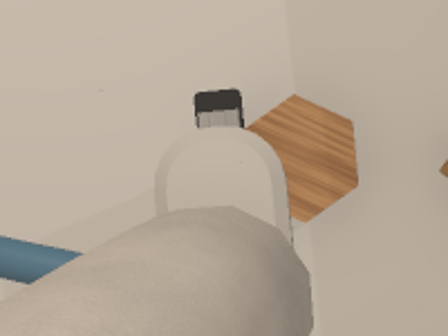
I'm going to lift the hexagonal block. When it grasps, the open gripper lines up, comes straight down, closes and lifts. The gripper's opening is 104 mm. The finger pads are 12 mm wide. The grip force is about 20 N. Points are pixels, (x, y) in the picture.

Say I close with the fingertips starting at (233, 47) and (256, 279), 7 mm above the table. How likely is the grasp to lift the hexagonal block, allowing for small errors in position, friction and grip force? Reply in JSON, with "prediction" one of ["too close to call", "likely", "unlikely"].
{"prediction": "too close to call"}
